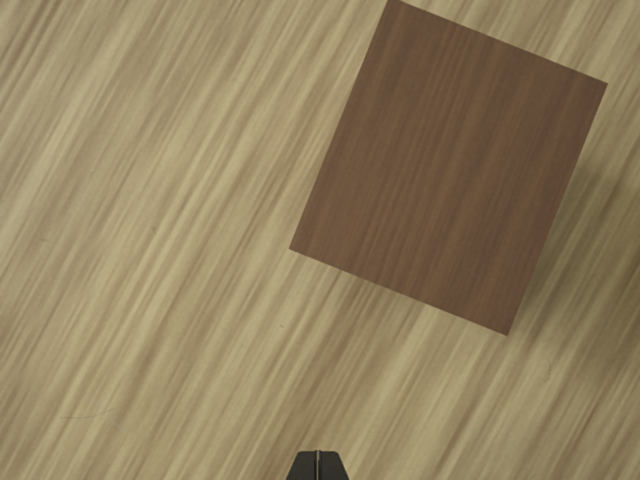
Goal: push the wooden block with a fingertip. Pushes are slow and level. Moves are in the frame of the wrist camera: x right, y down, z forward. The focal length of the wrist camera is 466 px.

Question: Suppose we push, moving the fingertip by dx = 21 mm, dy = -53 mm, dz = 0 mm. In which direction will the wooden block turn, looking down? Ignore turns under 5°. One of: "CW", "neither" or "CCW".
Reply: neither
